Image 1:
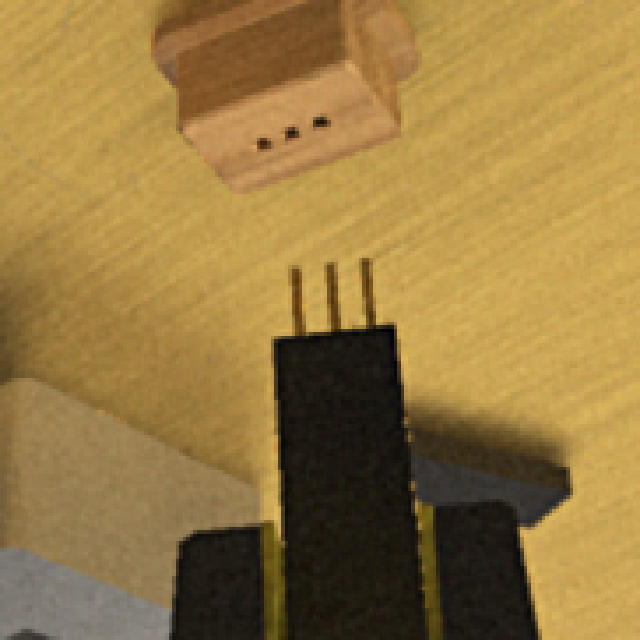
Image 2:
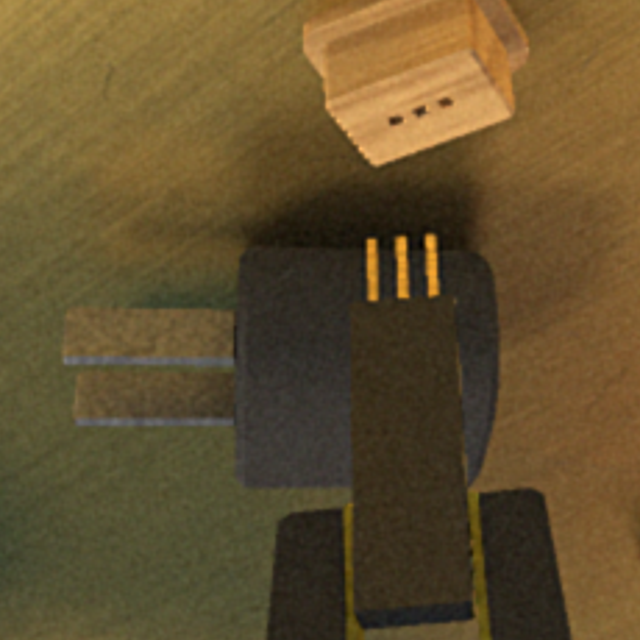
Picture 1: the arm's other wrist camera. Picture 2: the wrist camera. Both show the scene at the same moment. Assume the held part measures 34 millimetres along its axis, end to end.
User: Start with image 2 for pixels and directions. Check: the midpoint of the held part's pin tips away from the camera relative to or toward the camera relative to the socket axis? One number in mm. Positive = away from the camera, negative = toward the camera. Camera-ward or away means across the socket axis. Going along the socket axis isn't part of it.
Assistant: 1.1
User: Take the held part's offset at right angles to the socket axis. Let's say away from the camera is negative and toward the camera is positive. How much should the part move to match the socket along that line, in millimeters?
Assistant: +1.1 mm
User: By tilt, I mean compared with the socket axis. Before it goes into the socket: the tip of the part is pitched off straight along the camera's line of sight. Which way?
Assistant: Toward the lens
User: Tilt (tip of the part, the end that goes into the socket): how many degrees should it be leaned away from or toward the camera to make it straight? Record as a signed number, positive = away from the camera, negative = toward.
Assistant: 3°
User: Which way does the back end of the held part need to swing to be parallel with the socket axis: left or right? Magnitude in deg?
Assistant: Right, 1 deg
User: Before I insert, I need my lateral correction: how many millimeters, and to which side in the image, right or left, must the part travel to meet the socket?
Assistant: 2.4 mm, right
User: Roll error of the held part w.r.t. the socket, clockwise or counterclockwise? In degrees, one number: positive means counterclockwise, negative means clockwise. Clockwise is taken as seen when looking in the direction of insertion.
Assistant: -21
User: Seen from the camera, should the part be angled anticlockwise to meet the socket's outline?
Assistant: Yes
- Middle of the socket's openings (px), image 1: [291, 134]
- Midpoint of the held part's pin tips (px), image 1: [330, 266]
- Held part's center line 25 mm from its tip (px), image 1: [354, 569]
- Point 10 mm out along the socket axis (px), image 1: [295, 235]
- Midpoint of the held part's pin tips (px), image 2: [401, 239]
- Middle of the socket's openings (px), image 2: [421, 112]
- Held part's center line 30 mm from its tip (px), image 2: [413, 566]
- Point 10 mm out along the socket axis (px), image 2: [426, 195]
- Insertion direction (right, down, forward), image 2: [-0.08, -0.80, 0.59]
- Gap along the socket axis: 13.9 mm
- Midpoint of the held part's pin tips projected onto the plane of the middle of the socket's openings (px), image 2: [395, 121]
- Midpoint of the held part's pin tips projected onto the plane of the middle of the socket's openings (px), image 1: [321, 123]
